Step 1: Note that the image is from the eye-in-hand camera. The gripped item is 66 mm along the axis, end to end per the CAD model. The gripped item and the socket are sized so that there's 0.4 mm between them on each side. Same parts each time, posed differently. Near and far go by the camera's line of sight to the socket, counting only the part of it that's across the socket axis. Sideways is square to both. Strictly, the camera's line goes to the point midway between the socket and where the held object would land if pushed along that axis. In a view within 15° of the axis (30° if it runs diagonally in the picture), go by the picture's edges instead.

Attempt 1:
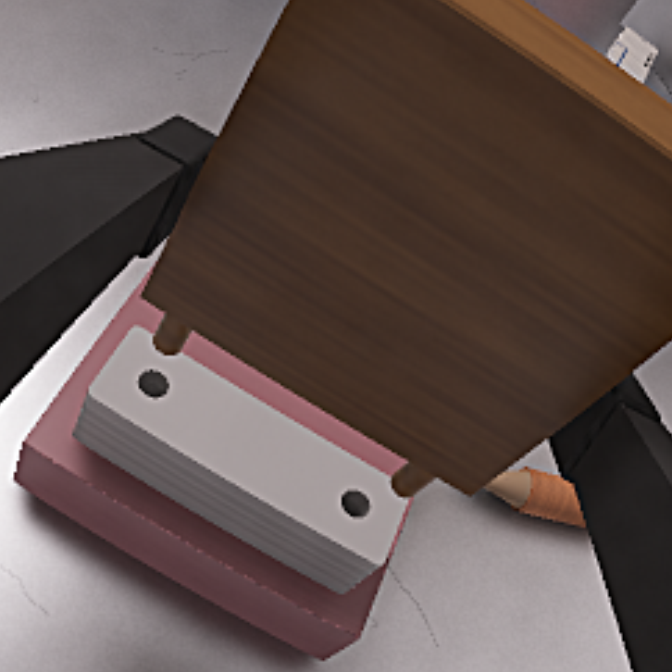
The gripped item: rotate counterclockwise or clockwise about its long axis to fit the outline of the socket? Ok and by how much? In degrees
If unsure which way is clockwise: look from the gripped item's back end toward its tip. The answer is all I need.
1 degree clockwise

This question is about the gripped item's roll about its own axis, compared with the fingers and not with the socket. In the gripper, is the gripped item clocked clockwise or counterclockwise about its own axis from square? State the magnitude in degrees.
3 degrees clockwise
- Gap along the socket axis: 22 mm

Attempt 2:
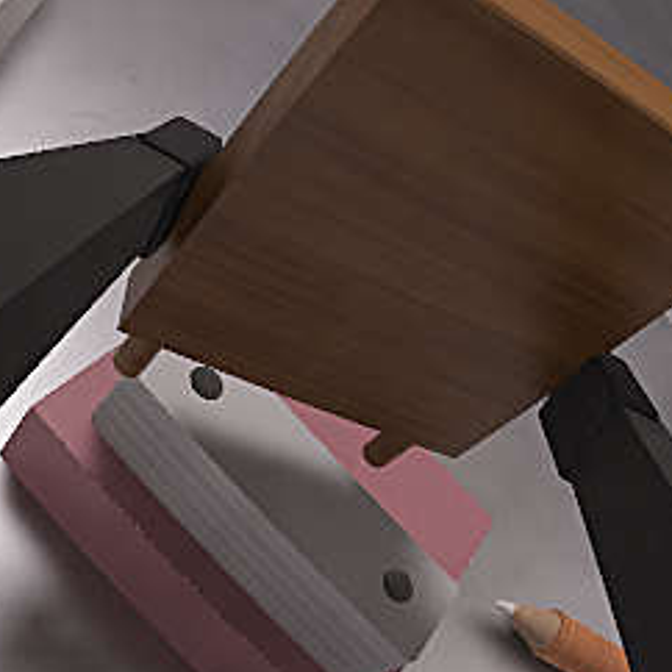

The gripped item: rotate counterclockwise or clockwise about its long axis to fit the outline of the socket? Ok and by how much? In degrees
34 degrees clockwise

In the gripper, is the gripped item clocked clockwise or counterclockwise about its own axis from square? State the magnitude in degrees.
16 degrees counterclockwise
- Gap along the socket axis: 2 mm

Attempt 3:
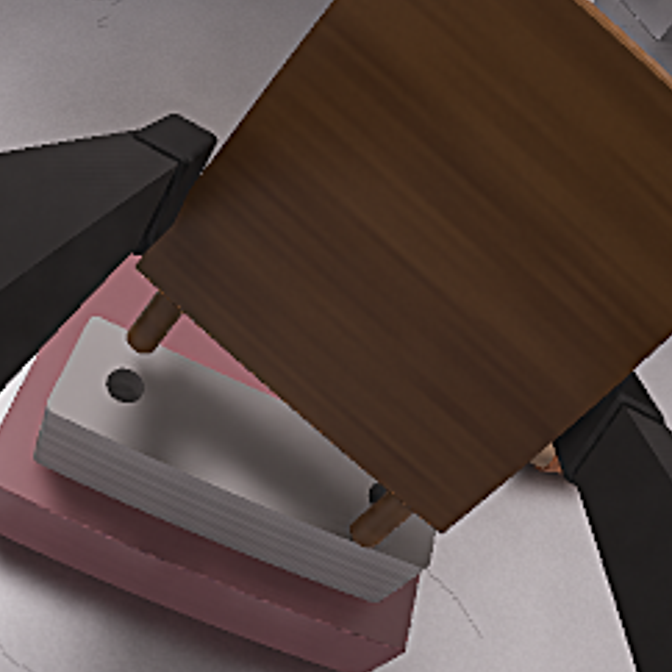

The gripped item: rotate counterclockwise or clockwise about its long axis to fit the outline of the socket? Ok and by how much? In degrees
17 degrees counterclockwise

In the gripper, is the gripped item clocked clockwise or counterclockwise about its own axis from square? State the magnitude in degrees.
11 degrees clockwise
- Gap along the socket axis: 2 mm

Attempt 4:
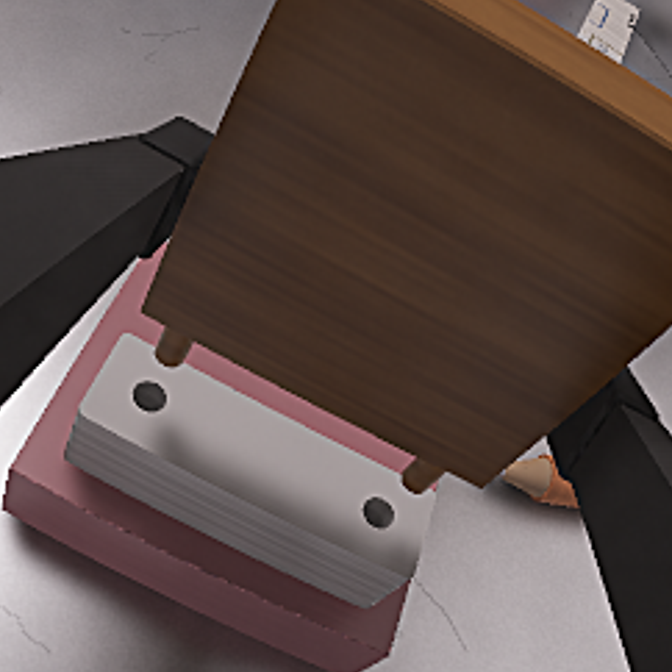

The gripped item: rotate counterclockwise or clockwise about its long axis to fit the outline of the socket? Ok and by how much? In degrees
0 degrees

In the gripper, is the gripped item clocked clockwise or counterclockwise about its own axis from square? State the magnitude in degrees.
0 degrees
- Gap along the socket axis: 11 mm

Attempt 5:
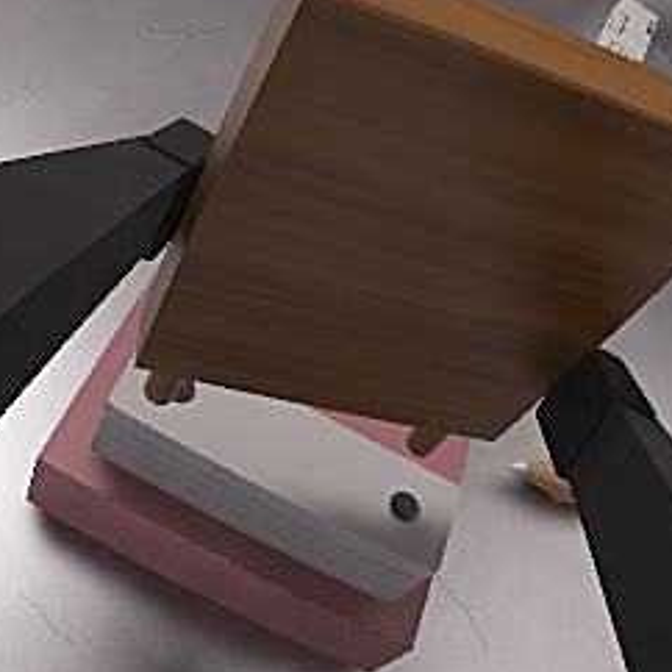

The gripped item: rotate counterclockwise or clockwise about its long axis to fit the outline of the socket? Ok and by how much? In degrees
20 degrees clockwise

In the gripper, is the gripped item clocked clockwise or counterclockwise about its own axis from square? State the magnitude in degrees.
18 degrees counterclockwise
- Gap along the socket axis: 10 mm
